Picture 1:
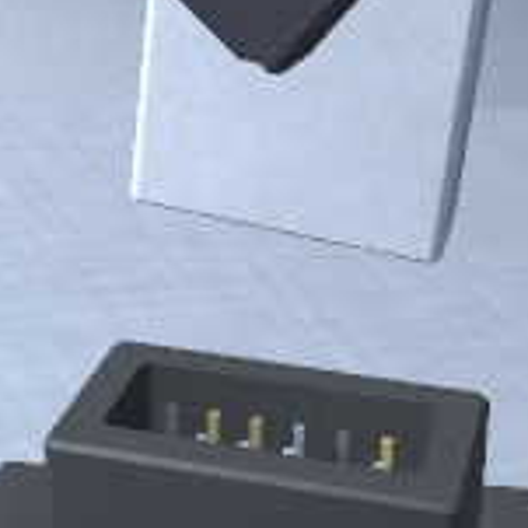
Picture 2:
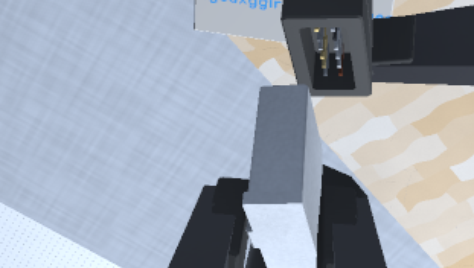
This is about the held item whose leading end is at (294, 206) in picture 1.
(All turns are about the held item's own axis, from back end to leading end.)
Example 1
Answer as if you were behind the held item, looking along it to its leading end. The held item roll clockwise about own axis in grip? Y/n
no

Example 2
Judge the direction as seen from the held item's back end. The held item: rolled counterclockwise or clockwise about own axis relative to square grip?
counterclockwise
